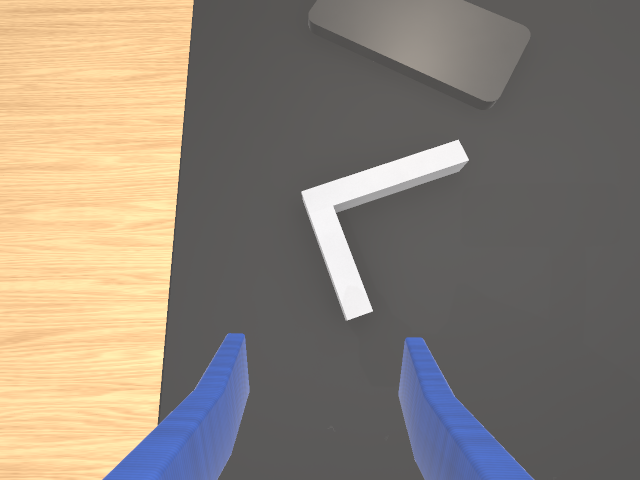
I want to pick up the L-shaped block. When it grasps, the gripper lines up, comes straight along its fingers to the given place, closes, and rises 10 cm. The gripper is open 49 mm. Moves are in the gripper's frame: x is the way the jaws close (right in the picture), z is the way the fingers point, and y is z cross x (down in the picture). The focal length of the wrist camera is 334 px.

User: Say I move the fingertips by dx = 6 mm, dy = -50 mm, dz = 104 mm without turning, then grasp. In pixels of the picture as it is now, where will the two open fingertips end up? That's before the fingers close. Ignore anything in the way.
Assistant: (294, 161) and (383, 162)

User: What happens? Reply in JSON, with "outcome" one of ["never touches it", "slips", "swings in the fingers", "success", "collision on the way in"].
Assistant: {"outcome": "never touches it"}
